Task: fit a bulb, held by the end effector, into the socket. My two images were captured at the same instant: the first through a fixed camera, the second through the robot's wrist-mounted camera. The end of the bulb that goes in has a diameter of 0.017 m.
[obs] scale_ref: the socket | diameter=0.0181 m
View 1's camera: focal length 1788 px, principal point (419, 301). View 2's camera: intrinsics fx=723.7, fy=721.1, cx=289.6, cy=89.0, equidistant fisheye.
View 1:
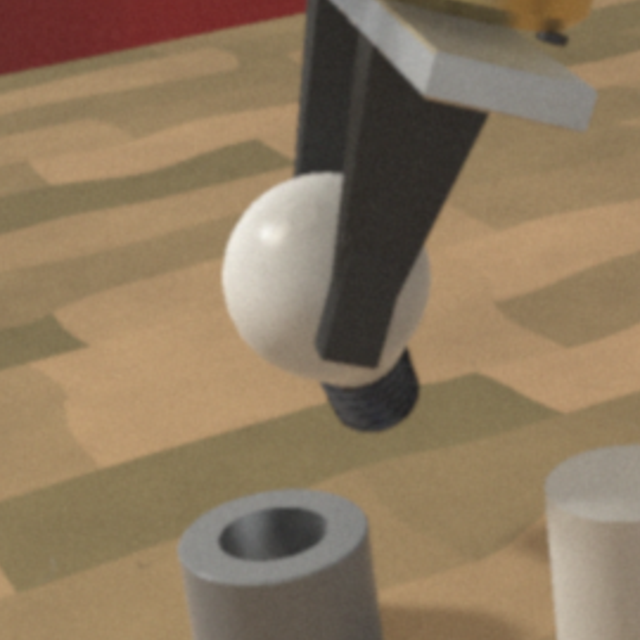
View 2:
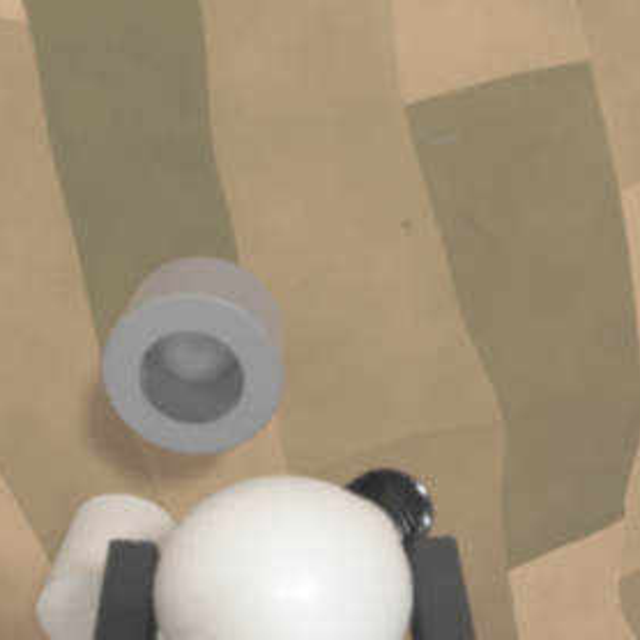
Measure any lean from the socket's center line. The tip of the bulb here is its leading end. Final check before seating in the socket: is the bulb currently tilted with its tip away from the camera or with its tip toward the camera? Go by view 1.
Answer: It is tilted with its tip 32.7° away from the camera.

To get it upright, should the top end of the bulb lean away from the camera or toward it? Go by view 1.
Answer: away

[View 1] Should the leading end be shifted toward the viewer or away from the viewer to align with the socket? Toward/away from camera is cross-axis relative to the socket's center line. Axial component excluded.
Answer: toward

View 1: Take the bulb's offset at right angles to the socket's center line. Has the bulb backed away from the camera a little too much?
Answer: Yes

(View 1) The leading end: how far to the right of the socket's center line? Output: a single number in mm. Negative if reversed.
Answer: 20.6
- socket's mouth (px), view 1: (273, 533)
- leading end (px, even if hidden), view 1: (376, 395)
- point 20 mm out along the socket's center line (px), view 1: (256, 422)
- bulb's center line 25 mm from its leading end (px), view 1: (344, 319)
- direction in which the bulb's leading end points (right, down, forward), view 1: [0.20, 0.56, 0.81]
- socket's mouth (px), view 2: (191, 379)
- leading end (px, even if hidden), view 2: (390, 509)
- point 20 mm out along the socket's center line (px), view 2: (175, 437)
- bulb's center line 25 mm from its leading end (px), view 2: (325, 561)
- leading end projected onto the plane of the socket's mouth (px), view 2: (386, 492)
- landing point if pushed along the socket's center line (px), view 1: (379, 422)

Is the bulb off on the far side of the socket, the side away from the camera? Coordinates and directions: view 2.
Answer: Yes

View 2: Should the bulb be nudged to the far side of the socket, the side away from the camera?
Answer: No
